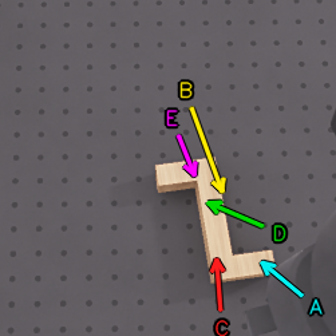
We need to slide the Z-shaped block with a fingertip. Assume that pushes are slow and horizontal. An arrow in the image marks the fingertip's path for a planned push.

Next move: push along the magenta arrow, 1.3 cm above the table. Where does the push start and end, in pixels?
From (178, 136) to (194, 174)

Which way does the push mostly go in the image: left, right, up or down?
down

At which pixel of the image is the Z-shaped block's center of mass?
(213, 220)

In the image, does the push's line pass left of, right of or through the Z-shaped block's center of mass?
Through it

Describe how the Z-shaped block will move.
It slides along with almost no turn.
